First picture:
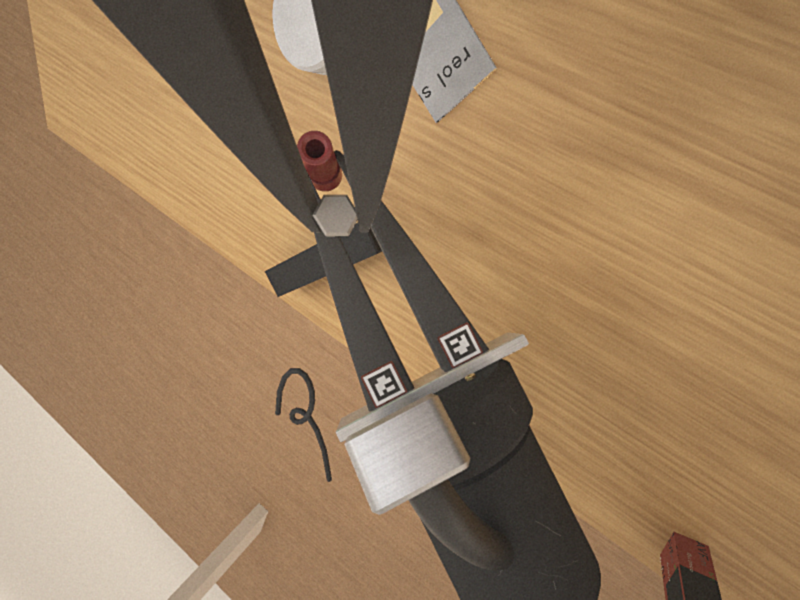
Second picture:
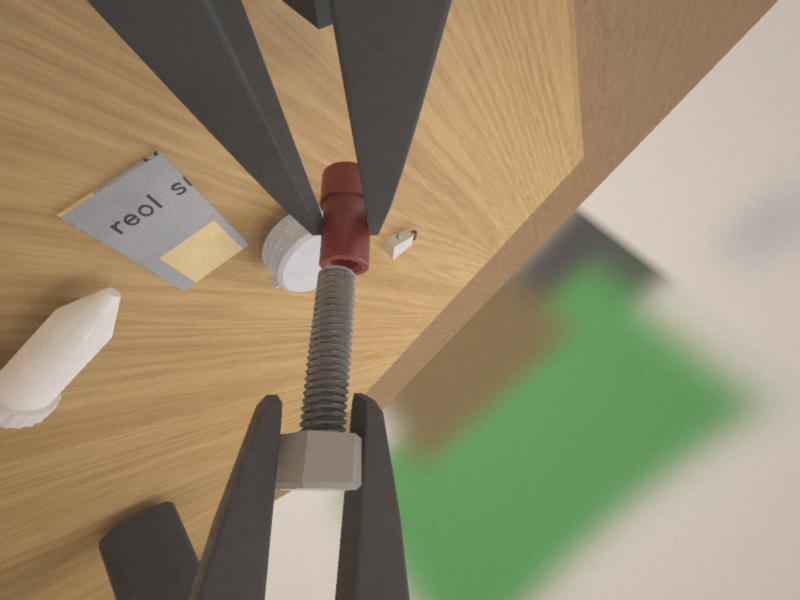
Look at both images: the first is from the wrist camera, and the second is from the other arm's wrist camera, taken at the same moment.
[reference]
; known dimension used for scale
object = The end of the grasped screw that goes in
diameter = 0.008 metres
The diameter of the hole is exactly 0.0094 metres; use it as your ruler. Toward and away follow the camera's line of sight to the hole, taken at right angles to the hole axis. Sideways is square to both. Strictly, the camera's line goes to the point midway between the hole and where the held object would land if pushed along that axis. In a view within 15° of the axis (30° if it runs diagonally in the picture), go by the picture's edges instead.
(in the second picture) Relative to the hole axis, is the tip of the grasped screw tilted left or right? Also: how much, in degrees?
1° right
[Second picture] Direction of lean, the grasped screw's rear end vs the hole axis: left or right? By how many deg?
1° left
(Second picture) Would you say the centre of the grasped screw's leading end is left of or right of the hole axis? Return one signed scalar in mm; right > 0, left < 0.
-2
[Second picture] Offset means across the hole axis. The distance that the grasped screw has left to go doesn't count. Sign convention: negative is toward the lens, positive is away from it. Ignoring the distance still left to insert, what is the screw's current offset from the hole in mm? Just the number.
-43
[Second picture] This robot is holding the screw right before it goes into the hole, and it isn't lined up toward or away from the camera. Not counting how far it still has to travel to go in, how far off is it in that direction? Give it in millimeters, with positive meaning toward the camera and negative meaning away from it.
+43 mm
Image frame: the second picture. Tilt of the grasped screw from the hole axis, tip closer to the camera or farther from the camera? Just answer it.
Farther
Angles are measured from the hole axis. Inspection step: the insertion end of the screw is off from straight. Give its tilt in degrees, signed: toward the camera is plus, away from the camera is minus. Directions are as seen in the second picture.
-10°
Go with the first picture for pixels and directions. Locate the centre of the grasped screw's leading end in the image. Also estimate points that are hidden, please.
x=339, y=224
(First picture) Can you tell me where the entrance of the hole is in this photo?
x=314, y=147
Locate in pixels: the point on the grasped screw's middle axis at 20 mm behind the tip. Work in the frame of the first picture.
x=338, y=219
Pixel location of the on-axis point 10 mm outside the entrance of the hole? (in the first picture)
x=310, y=137
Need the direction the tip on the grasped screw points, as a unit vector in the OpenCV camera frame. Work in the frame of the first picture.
[-0.13, -0.13, 0.98]
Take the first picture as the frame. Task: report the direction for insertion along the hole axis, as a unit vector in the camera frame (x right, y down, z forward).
[-0.07, 0.02, 1.00]
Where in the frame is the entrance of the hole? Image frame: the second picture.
x=344, y=267
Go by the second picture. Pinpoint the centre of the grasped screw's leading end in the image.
x=337, y=275
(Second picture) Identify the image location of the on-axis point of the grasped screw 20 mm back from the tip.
x=328, y=369
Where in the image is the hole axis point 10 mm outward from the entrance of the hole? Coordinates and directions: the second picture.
x=342, y=295
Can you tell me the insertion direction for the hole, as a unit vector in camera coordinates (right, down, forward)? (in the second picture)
[0.00, -0.94, 0.33]
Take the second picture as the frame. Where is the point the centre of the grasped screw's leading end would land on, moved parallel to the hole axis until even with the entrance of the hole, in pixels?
x=342, y=188
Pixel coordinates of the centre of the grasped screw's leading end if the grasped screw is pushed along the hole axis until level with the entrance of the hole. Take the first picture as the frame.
x=344, y=234
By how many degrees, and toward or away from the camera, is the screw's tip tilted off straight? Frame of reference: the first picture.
10 degrees, away from the camera.
